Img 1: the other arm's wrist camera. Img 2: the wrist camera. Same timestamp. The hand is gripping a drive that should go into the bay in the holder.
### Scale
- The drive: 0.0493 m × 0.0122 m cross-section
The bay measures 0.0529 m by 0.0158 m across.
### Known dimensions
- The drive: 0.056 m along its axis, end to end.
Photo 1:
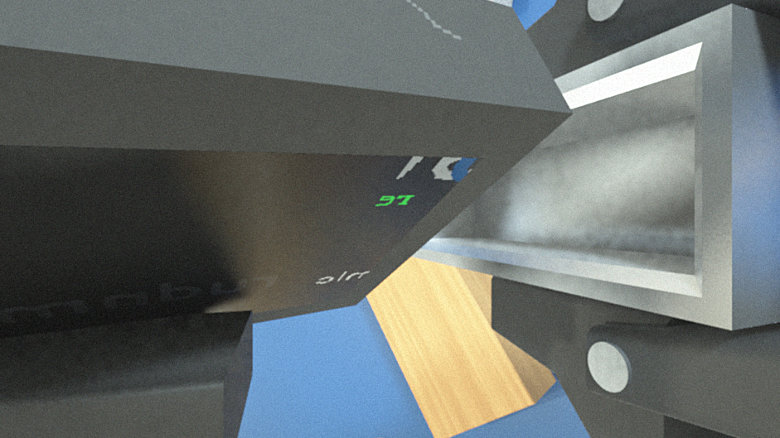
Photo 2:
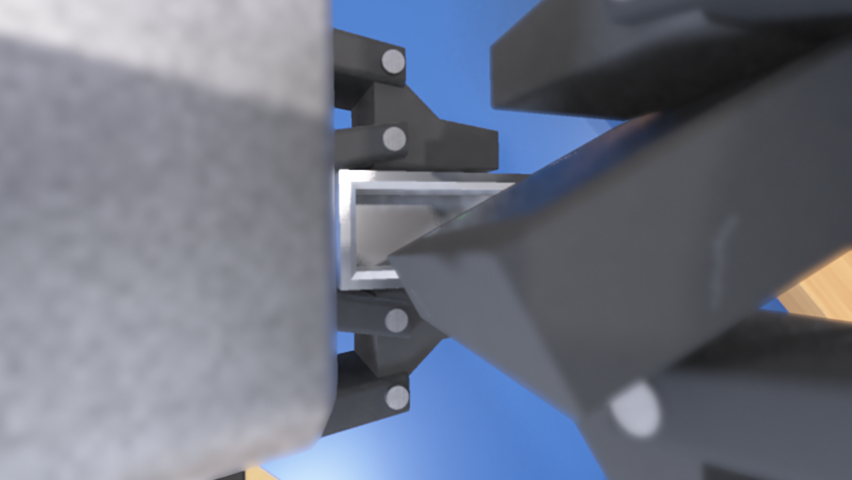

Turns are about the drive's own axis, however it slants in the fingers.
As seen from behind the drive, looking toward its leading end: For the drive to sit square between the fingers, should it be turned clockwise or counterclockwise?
Clockwise
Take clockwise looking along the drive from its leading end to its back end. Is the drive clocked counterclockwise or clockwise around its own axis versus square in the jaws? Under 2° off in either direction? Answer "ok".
Clockwise
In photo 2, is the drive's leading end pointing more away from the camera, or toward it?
Away
